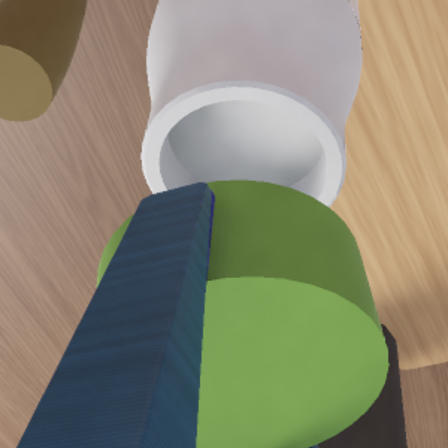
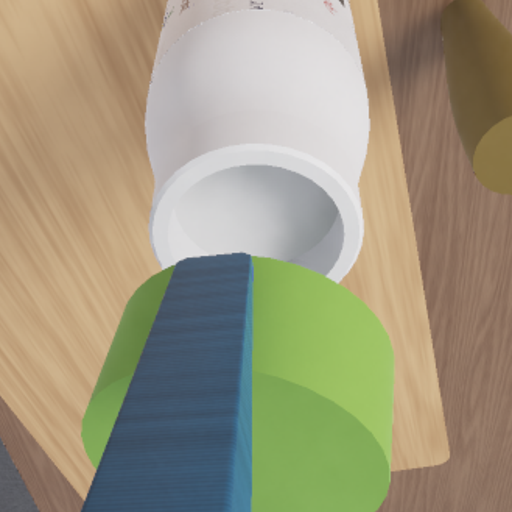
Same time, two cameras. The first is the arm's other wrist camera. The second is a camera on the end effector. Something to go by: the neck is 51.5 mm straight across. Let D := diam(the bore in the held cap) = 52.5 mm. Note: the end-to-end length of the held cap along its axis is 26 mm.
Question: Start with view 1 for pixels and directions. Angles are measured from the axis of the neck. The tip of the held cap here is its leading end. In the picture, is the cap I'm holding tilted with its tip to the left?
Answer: Yes
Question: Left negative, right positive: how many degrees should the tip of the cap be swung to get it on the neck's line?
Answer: 7.8°
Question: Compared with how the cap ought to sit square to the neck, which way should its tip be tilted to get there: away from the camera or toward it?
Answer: Toward it
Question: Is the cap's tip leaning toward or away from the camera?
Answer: It's leaning away from the camera.
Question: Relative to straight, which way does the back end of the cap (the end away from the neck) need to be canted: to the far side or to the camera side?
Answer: Far side
